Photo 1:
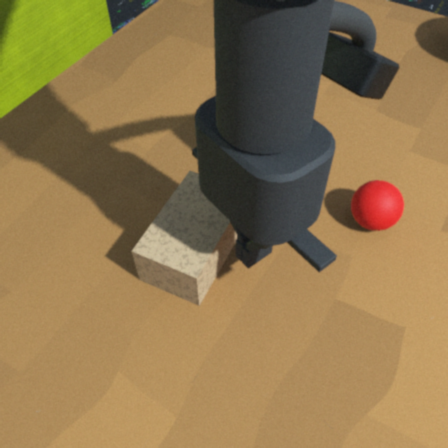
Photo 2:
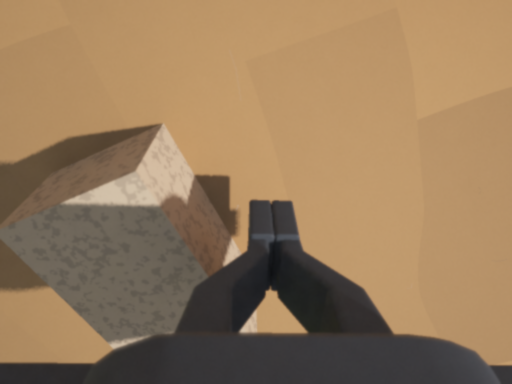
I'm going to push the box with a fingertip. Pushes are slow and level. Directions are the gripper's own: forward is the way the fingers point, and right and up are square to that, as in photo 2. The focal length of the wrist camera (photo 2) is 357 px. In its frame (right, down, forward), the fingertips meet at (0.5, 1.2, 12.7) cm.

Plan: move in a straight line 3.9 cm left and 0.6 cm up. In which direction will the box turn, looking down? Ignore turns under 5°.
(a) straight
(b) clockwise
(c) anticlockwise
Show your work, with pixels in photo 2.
The push goes from (269, 227) to (157, 211).
In photo 2, it goes mostly left.
The center of mass is at (154, 259). Projected to the push's height, it's at (151, 269).
The push's line passes above the center of mass.
Pushing left, above the center of mass, turns it counterclockwise.
Answer: c
